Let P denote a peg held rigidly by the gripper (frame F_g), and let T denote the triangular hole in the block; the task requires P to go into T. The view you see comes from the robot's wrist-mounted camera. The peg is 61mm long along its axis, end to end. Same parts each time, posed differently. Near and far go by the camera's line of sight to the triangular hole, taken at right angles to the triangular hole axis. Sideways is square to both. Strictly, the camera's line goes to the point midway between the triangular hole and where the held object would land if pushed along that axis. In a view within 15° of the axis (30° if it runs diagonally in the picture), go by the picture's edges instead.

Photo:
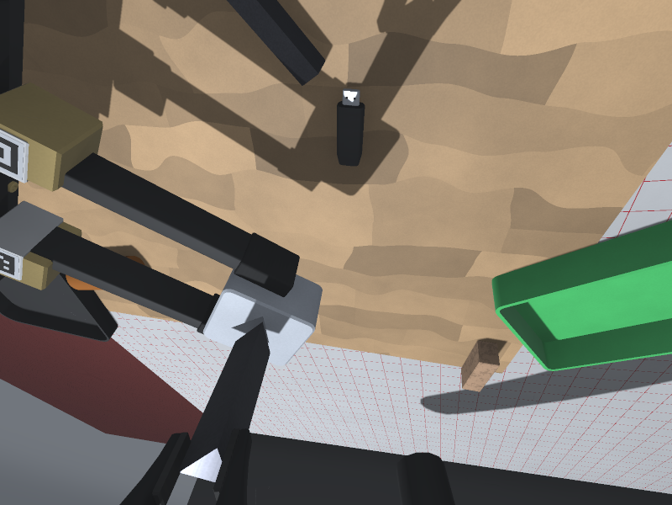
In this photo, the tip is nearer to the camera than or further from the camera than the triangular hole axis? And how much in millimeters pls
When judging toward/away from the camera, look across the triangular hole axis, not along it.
1.9 mm nearer

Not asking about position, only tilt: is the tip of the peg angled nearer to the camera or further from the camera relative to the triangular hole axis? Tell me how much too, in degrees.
20° further
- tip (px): (256, 338)
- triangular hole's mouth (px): (254, 329)
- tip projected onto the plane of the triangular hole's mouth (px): (259, 328)
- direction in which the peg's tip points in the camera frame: [0.01, -0.37, 0.93]

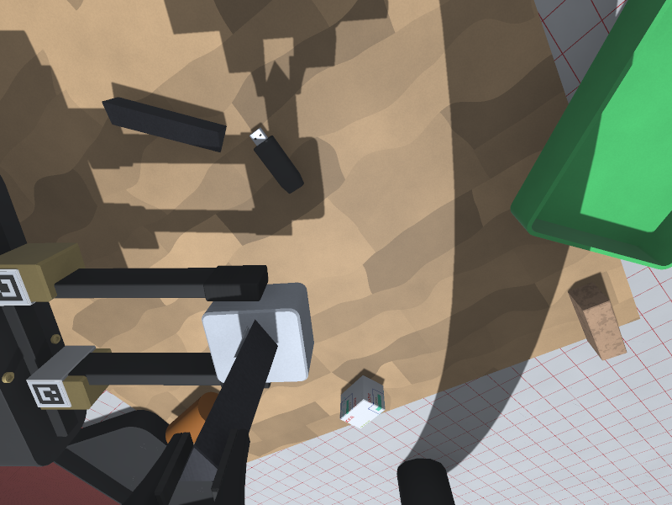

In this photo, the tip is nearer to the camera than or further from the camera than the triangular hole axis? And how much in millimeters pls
6.6 mm nearer

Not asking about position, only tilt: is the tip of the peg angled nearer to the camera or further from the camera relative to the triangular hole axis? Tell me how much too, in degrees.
1° further
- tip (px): (258, 336)
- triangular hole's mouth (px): (251, 346)
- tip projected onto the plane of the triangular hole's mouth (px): (259, 336)
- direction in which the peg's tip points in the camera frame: [0.06, -0.38, 0.92]

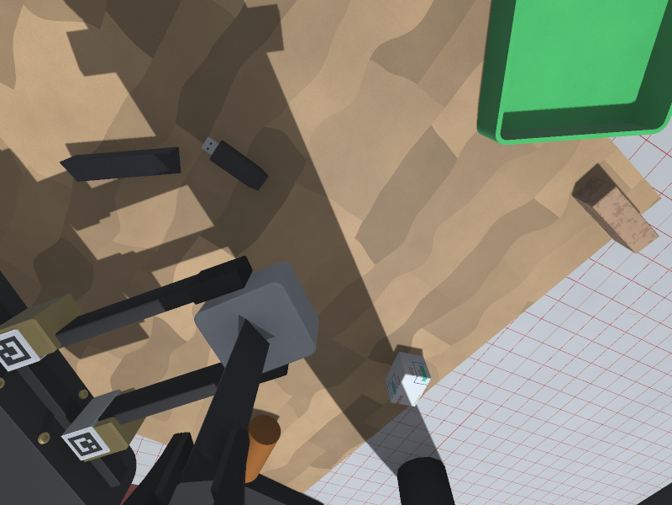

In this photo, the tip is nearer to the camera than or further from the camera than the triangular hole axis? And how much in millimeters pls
0.1 mm further

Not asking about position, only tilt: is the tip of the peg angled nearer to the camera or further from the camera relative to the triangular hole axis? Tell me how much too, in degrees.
1° nearer
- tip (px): (249, 336)
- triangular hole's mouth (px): (250, 334)
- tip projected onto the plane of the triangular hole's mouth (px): (250, 334)
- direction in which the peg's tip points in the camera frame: [-0.01, -0.39, 0.92]
